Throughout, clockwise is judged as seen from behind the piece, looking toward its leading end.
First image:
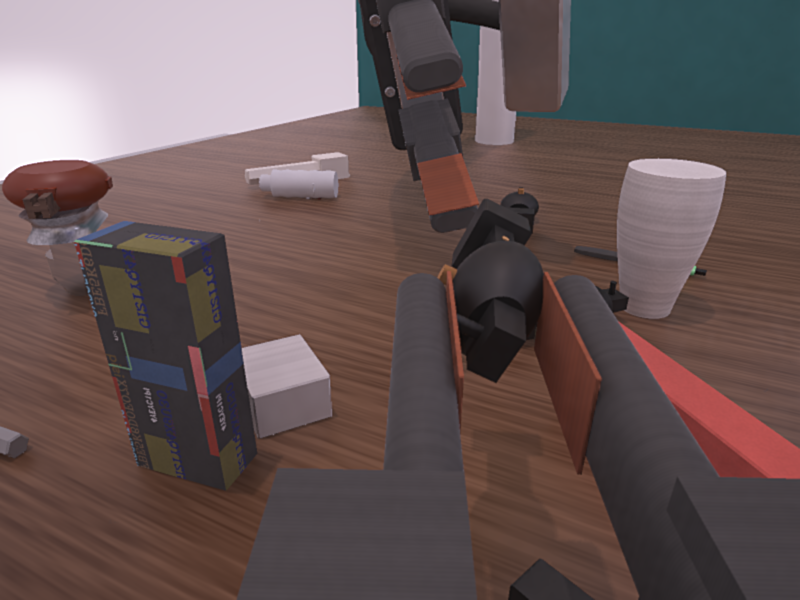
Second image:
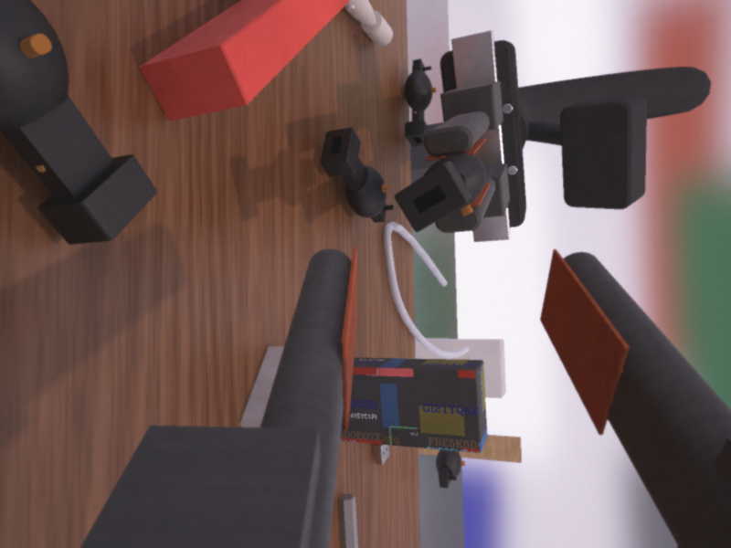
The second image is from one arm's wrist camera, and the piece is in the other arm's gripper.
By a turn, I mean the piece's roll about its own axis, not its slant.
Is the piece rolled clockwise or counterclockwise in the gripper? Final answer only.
clockwise
